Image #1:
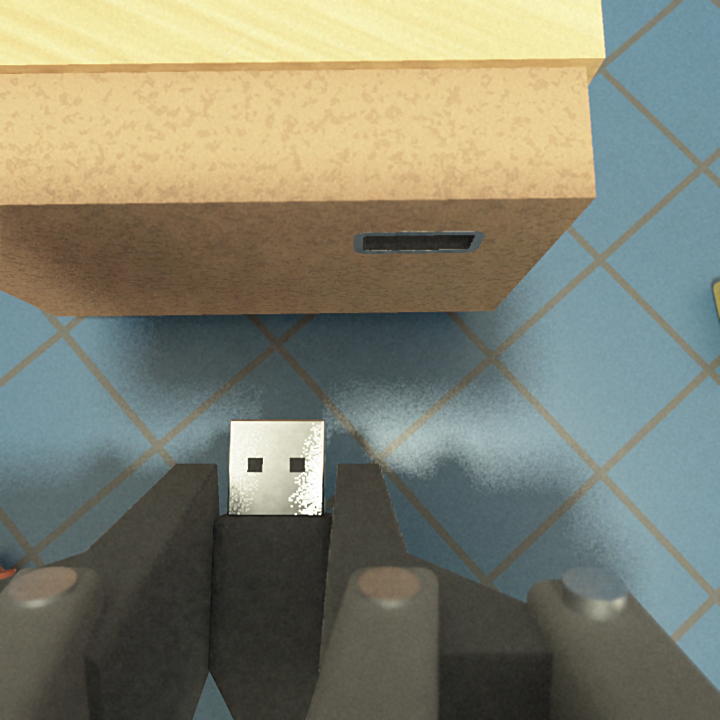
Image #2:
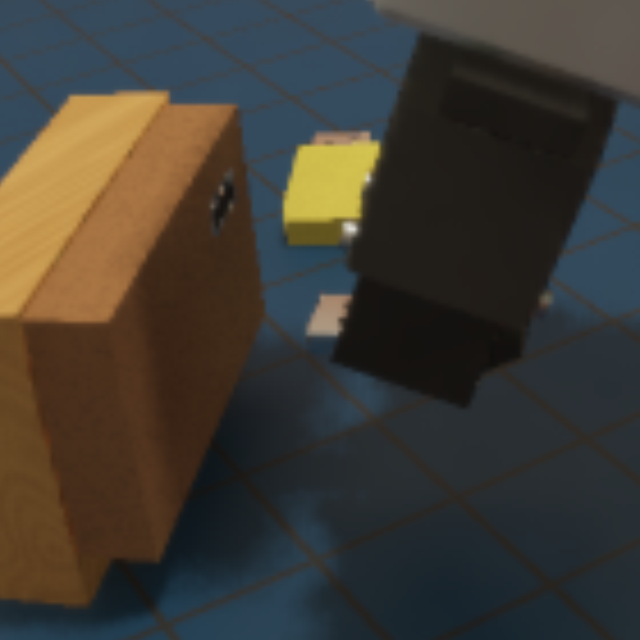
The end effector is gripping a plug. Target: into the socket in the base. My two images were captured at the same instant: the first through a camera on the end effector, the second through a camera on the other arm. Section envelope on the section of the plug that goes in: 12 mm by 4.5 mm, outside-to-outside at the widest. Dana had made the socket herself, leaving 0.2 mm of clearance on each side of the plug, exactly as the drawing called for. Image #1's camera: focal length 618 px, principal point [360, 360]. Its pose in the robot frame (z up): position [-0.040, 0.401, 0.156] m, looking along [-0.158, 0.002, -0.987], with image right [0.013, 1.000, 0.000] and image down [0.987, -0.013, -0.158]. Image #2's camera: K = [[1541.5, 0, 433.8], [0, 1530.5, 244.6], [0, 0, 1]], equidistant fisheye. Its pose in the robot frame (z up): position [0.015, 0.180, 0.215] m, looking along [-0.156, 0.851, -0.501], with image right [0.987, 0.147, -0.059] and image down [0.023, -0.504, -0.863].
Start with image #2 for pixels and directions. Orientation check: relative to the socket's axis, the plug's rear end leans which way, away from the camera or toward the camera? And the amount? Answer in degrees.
1° toward

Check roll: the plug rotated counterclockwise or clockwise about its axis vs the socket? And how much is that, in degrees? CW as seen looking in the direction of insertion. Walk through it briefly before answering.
Across its tip, its midline runs from [313, 311] to [316, 334]
Matched to the socket, that would run from [313, 311] to [316, 334]
So it's rolled about 0°
Answer: 0°

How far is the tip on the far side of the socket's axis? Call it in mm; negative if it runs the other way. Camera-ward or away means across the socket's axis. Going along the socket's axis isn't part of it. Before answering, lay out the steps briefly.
Image #2: tip at [315, 323], socket at [222, 202]
Image #1: tip at [279, 420], socket at [417, 242]
Let g be the gap along the axis, d the offset away from image #2's camera, and s the offset downward in image #2
s ≈ 20.4 mm
In image #2 it looks 15.8 mm out along the axis: 0.96 g + 0.29 d - 0.01 s = 15.8
In image #1 it looks -18.6 mm across the axis (right is positive): 0.8 d - 0.6 s = -18.6
Solving: g = 19.1 mm, d = -8.0 mm
Answer: -8.0
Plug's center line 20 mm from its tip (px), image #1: [276, 580]
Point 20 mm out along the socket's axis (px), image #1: [422, 418]
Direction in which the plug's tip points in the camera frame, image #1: [0.00, -0.99, 0.16]
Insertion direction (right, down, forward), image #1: [-0.01, -0.99, 0.16]
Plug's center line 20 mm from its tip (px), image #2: [432, 327]
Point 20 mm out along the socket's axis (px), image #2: [333, 204]
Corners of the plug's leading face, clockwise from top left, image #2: [321, 293], [324, 315], [308, 353], [305, 331]
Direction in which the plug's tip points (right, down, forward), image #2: [-0.99, -0.03, 0.17]
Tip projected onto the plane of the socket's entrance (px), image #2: [206, 319]
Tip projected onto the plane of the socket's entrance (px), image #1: [280, 278]

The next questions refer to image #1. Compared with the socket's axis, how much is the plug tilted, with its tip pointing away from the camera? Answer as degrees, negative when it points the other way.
0
